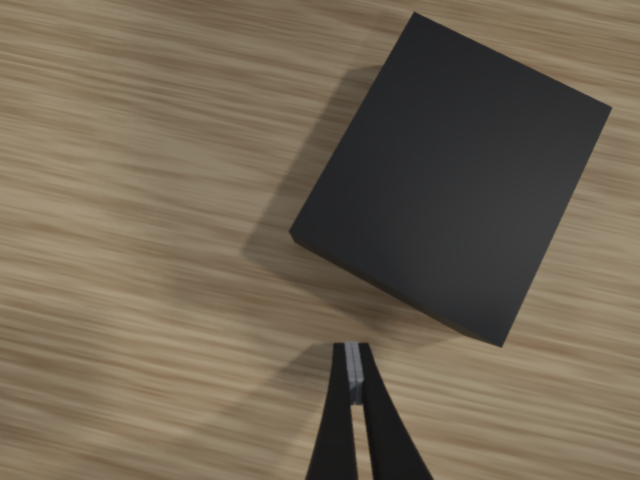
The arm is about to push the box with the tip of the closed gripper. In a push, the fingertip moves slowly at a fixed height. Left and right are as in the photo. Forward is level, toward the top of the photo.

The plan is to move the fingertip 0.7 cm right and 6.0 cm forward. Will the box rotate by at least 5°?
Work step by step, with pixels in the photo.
The push goes from [350, 352] to [368, 173].
In the photo, it goes mostly up.
The center of mass is at [440, 180]. Projected to the push's height, it's at [434, 186].
The push's line passes left of the center of mass.
Pushing up, left of the center of mass, turns it clockwise.
Answer: Yes.

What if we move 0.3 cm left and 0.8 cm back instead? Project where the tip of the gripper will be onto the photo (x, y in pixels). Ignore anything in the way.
[340, 378]
